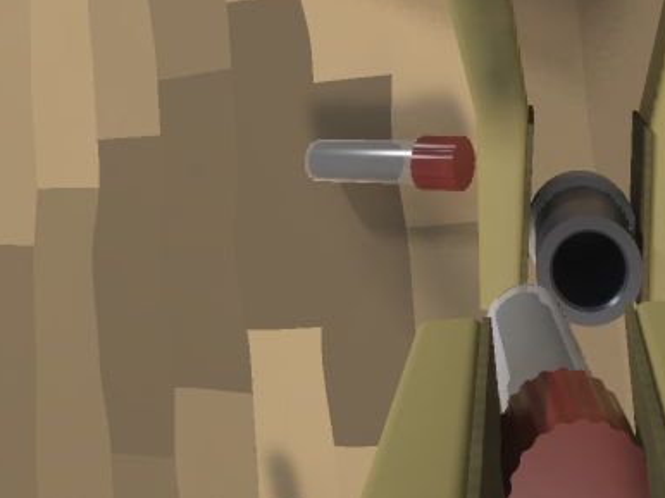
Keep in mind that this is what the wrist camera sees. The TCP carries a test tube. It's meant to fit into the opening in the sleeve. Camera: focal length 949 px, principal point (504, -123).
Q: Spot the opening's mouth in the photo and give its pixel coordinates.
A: (589, 270)

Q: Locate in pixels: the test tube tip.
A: (524, 322)

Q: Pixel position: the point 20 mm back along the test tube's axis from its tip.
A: (545, 386)

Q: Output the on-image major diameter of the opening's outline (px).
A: 77 px

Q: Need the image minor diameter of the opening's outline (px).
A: 73 px

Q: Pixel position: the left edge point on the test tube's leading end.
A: (489, 327)

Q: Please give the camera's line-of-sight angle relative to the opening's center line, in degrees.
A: 17°

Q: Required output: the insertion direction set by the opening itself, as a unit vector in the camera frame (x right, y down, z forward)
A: [0.03, 0.10, 0.99]

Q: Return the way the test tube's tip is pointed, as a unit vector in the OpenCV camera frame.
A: [-0.09, 0.11, 0.99]

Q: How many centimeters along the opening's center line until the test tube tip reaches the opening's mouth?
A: 1.9 cm

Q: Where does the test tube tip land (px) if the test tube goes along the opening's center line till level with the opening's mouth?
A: (525, 277)

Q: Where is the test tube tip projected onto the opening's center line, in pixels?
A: (598, 315)

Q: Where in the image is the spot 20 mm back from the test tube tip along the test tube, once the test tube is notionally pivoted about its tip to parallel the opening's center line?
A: (523, 388)

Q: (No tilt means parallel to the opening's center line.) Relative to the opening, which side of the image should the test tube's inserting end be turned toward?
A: Right

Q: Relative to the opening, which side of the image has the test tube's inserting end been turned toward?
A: Left
